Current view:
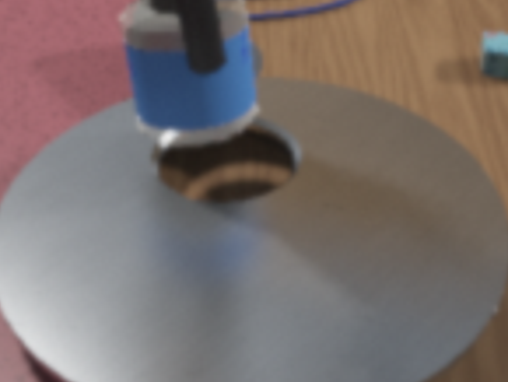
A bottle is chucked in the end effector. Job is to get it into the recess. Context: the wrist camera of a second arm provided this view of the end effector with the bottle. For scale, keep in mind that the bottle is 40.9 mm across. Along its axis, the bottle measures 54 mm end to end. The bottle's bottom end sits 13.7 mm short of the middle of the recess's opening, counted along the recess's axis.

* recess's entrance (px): (225, 155)
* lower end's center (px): (198, 120)
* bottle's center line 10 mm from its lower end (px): (194, 93)
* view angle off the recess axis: 54°
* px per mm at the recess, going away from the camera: 1.7
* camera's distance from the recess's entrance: 29.2 cm
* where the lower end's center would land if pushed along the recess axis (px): (200, 152)
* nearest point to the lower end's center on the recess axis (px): (223, 122)
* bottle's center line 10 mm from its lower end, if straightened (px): (196, 95)
